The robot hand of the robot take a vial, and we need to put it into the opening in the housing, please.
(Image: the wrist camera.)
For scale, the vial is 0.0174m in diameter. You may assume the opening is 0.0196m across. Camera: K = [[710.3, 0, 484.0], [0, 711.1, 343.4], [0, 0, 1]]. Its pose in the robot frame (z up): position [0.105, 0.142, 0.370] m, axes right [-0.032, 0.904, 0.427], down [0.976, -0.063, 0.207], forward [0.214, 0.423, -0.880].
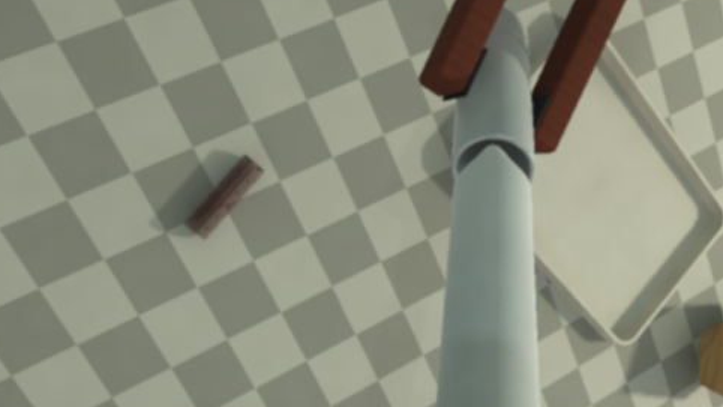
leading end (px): [492, 153]
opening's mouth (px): [493, 171]
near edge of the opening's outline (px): [493, 138]
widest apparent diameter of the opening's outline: 75 px
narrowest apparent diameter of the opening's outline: 62 px
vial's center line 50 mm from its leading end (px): [489, 301]
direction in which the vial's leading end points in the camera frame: [0.02, -0.75, 0.67]
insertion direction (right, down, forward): [0.01, -0.77, 0.64]
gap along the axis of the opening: 11.3 mm
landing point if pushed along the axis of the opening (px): [492, 125]
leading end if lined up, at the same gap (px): [493, 198]
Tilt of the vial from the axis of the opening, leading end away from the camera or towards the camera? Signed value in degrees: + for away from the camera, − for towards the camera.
2
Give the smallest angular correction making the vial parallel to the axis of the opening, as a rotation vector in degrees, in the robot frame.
[0, 1, 1]
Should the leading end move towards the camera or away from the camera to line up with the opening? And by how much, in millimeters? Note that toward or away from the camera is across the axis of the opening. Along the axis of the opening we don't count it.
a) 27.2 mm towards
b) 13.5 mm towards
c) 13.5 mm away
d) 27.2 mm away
c
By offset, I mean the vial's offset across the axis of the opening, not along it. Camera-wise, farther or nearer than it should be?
Nearer
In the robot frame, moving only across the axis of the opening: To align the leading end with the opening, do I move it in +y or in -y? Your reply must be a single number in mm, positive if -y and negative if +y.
-4.0
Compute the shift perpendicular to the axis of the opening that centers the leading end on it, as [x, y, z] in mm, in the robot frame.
[10.7, 4.0, -7.2]
